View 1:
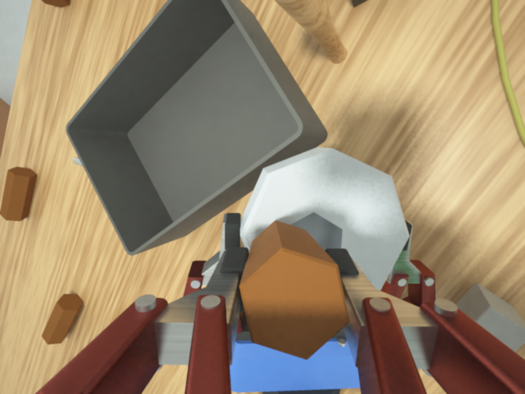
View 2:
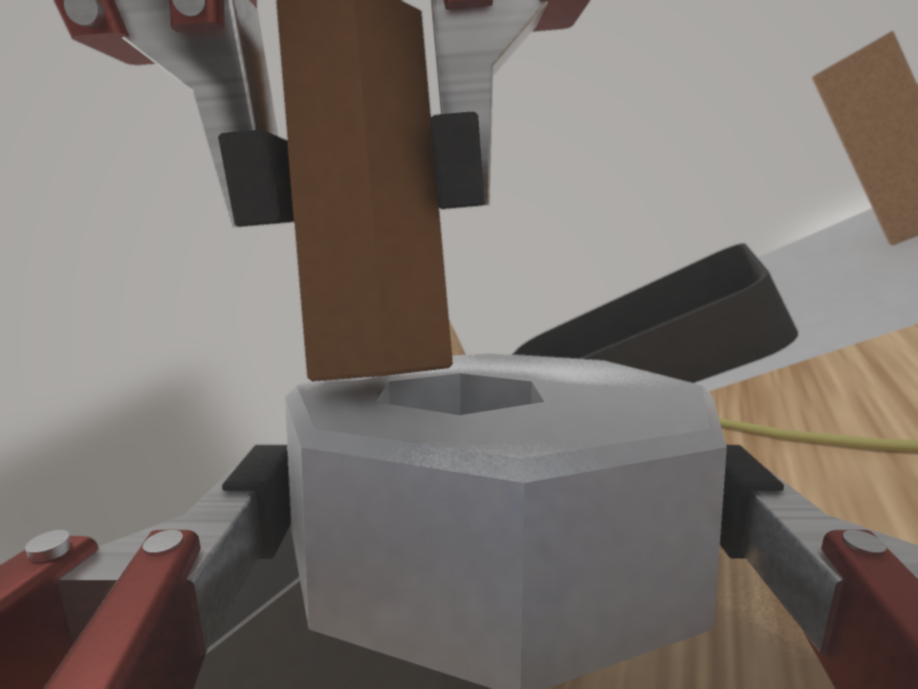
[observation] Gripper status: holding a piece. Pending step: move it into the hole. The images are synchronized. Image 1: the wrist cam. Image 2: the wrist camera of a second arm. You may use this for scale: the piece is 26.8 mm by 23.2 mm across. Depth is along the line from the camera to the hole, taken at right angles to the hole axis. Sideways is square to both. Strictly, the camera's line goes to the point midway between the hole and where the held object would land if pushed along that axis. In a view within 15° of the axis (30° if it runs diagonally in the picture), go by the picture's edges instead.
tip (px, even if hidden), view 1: (281, 250)
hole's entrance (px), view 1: (311, 246)
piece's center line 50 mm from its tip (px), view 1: (291, 289)
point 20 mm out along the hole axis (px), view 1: (324, 264)
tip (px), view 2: (379, 374)
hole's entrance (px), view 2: (460, 390)
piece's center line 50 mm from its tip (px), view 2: (355, 87)
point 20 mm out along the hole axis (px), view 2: (460, 274)
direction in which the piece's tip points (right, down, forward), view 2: [0.09, 1.00, -0.02]
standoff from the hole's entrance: 3.1 mm
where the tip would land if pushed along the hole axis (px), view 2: (380, 391)
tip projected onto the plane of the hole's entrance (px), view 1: (280, 247)

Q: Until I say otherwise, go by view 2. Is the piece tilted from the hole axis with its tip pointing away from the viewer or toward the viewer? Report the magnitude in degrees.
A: toward, 9.3 degrees

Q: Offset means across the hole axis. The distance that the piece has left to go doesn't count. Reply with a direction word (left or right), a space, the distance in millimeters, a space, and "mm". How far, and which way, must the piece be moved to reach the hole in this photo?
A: right 13.9 mm

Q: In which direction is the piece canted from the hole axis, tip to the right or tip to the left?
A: right

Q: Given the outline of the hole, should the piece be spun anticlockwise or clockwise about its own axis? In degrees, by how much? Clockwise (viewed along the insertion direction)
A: clockwise, 13.8 degrees

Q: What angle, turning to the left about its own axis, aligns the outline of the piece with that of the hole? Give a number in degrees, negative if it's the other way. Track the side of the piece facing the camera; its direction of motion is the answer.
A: +13.8

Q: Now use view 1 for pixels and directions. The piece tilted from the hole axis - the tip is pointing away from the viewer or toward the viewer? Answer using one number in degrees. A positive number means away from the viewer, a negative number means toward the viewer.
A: +10.3

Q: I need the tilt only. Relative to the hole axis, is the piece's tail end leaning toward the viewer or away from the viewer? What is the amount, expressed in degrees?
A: toward, 10.3 degrees
